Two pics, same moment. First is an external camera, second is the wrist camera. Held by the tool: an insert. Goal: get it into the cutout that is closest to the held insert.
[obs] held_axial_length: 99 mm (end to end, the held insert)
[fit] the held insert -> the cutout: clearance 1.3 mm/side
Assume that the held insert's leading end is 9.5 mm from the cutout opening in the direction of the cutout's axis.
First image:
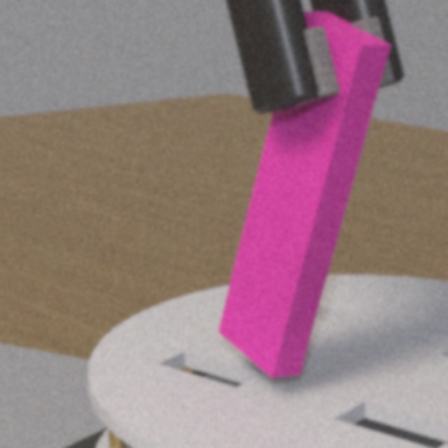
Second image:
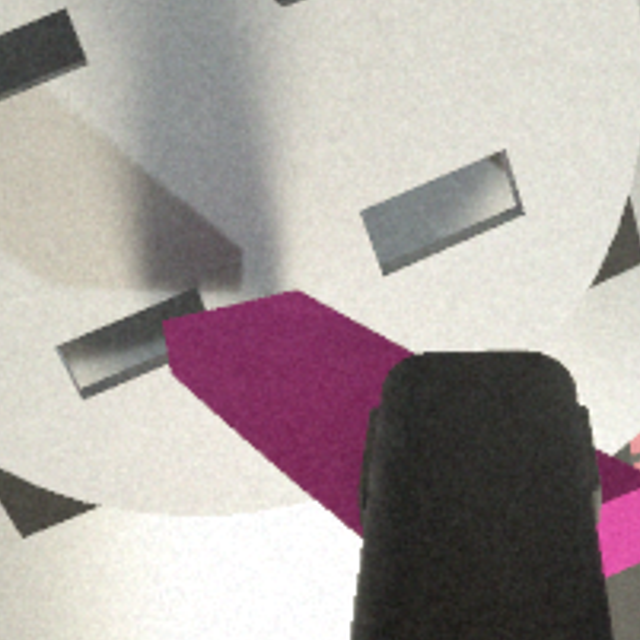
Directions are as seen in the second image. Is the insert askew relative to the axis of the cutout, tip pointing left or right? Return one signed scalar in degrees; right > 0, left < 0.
-13.6
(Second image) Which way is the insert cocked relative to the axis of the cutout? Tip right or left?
Left
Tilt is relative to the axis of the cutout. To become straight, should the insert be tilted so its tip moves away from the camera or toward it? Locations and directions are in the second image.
It should be tilted so its tip moves toward the camera.
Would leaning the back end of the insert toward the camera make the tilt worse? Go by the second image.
Yes
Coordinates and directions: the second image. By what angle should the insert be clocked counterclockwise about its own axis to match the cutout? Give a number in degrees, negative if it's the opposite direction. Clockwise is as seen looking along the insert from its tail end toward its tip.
+16.4
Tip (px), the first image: (258, 352)
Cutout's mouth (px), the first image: (209, 368)
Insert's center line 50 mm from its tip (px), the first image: (299, 195)
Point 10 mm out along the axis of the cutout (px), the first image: (208, 337)
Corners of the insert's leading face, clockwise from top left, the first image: (217, 331), (245, 329), (300, 374), (272, 378)
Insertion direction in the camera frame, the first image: [0.07, 0.97, 0.24]
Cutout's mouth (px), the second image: (138, 344)
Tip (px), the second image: (234, 330)
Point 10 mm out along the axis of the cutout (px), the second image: (144, 369)
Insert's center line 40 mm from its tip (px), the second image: (334, 399)
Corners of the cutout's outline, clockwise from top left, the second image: (54, 347), (196, 286), (220, 341), (82, 400)
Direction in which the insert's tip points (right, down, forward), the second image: [-0.55, -0.12, 0.82]
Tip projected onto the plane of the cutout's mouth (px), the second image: (225, 308)
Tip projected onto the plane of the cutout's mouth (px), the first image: (258, 383)
